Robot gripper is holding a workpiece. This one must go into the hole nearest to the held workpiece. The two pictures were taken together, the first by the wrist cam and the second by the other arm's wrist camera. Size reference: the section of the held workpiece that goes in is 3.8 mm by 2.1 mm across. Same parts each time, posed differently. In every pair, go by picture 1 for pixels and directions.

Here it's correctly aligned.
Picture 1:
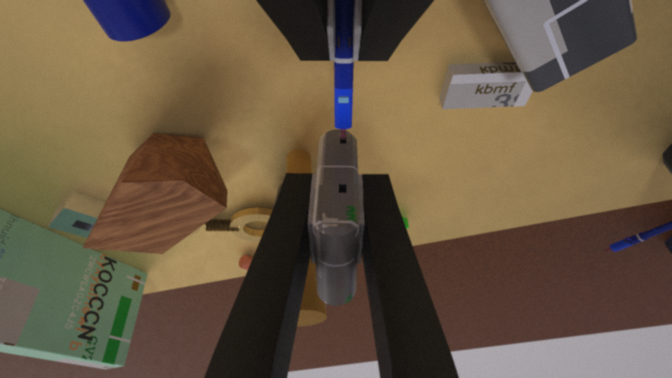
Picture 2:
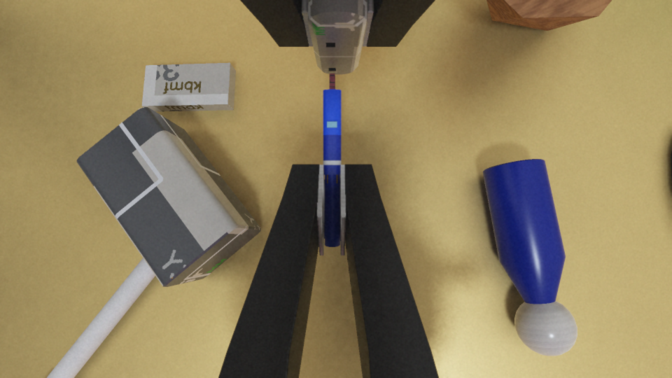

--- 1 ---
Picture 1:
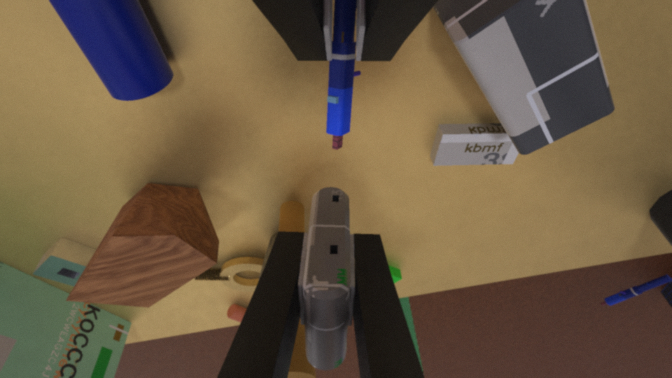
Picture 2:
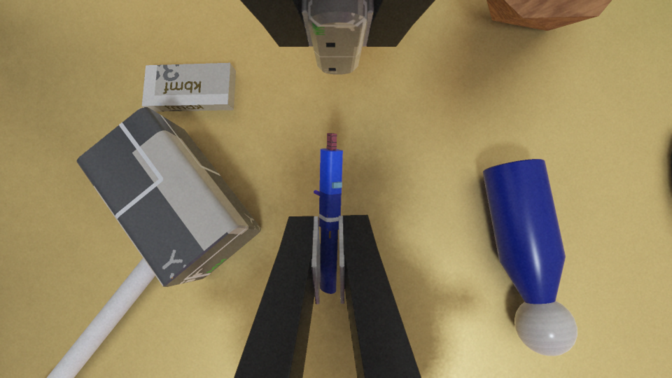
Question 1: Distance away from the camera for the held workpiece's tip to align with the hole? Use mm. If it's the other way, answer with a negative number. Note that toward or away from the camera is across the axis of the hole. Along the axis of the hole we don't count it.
0.0

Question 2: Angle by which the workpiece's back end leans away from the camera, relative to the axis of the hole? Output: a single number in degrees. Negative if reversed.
9.0

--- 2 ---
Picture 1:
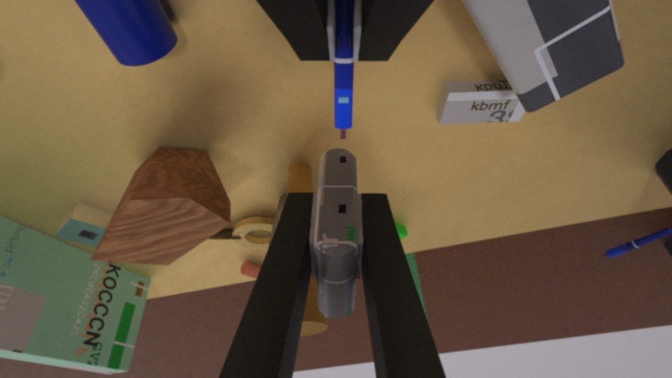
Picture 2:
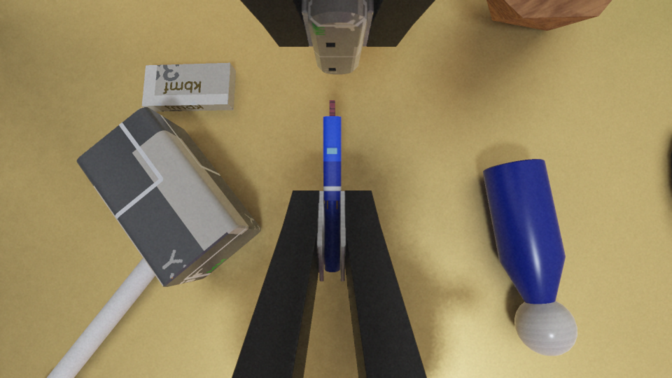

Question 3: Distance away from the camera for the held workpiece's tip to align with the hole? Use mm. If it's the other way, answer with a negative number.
-0.2

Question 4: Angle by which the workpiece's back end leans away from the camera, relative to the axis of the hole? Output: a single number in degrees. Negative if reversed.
0.0

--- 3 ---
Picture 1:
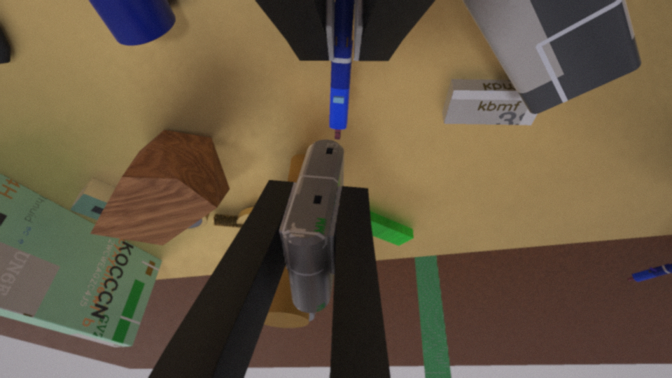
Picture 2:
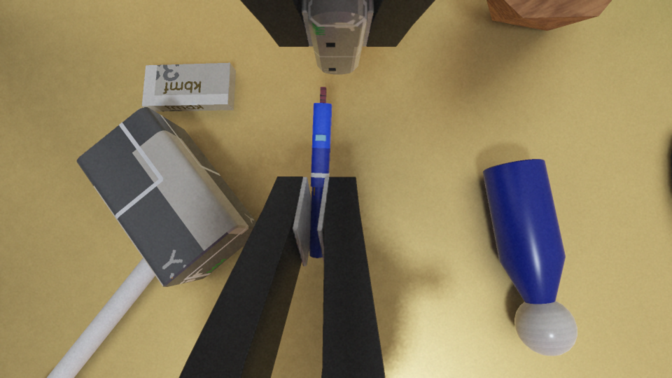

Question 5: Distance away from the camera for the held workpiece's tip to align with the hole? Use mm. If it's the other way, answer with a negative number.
-0.3

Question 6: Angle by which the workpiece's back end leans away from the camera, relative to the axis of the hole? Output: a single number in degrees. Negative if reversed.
0.7

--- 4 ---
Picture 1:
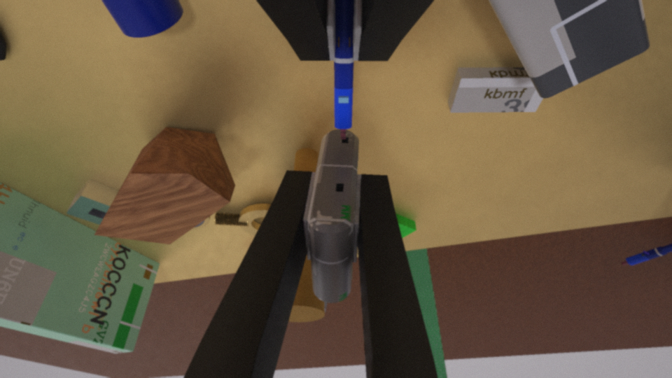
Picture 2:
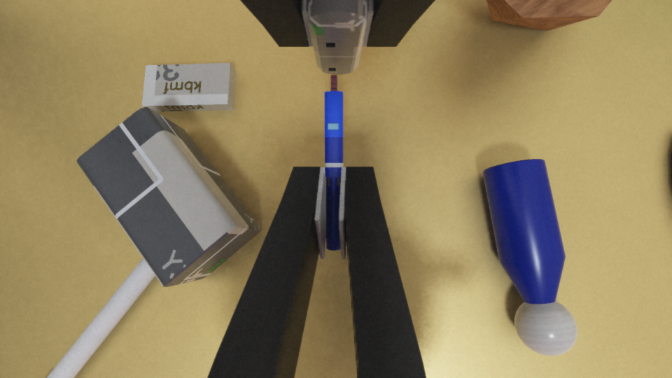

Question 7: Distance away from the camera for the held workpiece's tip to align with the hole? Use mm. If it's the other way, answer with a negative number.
1.4

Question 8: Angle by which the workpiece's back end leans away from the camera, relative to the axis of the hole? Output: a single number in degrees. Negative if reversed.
0.0
